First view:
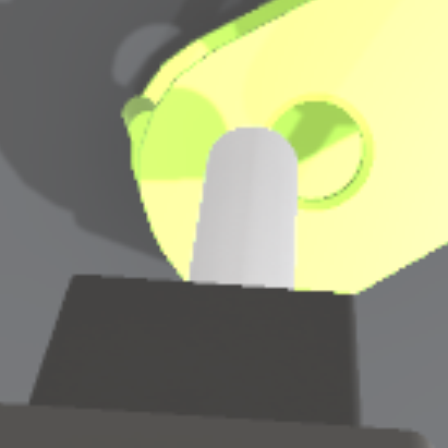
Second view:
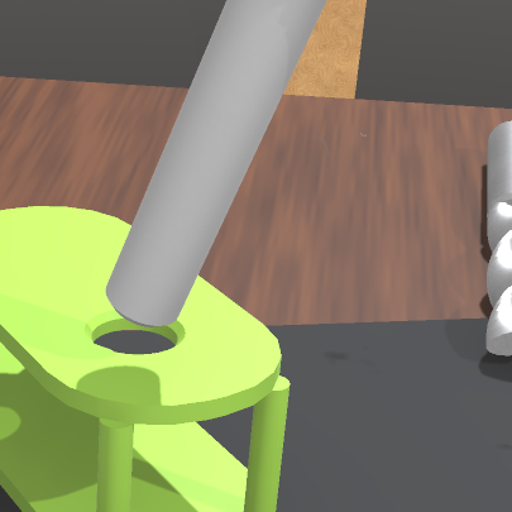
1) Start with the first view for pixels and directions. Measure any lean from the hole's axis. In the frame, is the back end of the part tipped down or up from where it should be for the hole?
down
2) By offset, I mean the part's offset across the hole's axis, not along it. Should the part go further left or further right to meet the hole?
right
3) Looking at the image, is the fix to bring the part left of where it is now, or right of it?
The fix is to bring it right.
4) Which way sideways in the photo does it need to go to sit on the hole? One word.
right
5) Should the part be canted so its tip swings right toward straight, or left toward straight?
Left
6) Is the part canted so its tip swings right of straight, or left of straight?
Right
